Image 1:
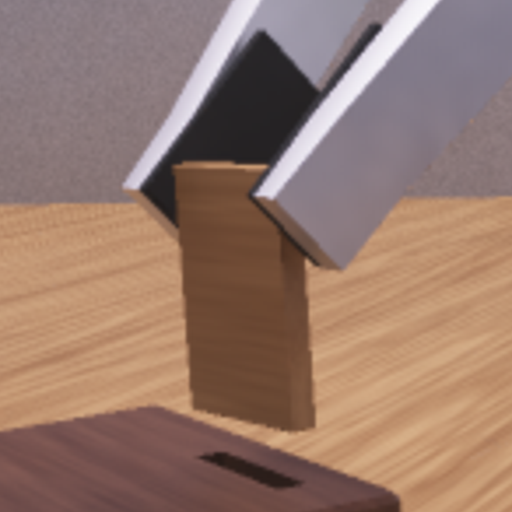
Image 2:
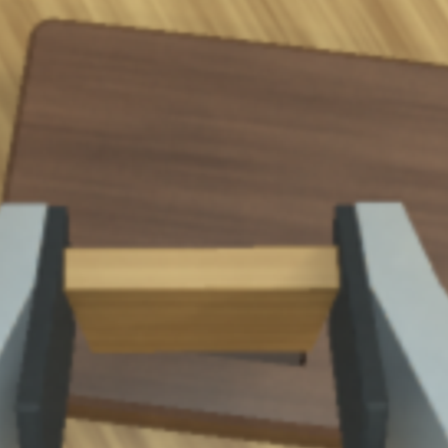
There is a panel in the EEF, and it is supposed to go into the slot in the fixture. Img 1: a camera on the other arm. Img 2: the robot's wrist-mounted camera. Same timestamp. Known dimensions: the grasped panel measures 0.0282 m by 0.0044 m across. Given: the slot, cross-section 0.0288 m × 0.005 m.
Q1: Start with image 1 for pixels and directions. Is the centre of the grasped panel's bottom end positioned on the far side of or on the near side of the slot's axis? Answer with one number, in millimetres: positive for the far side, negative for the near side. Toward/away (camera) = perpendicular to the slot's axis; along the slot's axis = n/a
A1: 1

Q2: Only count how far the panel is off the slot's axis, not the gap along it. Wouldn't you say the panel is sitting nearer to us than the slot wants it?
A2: No

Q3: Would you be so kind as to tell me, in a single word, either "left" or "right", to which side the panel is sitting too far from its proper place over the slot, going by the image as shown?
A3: right

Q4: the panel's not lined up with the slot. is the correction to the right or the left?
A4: to the left

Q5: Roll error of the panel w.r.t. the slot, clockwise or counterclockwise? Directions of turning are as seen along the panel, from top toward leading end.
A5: counterclockwise
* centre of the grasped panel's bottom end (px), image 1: (251, 418)
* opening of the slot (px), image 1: (248, 469)
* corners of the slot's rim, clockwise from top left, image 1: (195, 456), (223, 451), (306, 483), (277, 489)
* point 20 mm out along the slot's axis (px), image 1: (240, 344)
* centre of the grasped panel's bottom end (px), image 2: (201, 335)
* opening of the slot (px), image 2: (199, 336)
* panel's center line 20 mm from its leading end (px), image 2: (201, 305)
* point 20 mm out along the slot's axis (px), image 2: (199, 307)
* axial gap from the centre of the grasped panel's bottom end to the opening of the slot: 8 mm
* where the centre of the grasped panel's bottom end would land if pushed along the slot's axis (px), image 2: (201, 345)
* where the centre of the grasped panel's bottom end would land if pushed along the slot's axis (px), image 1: (255, 467)
